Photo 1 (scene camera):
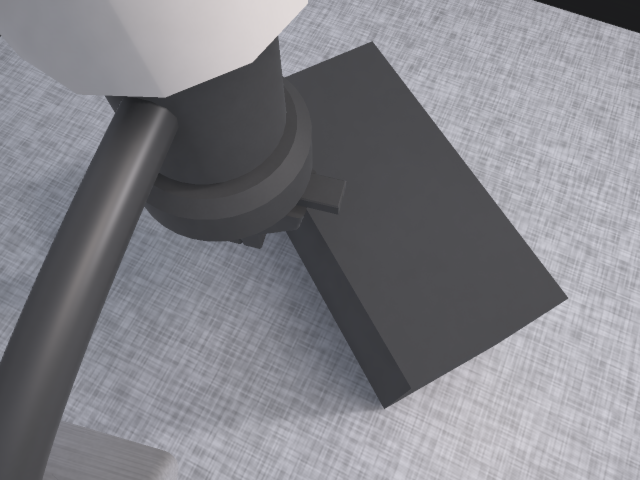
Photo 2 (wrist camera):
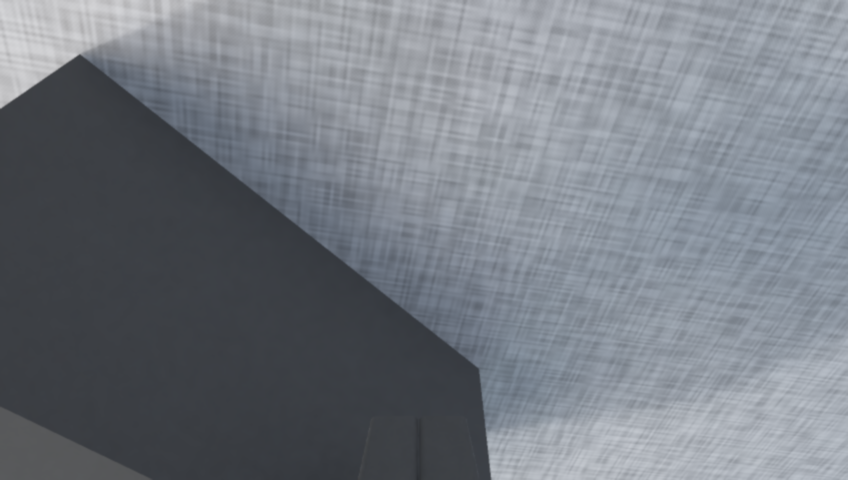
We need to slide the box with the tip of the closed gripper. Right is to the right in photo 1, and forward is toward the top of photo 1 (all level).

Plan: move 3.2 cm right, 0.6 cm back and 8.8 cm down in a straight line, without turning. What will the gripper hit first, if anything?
The box
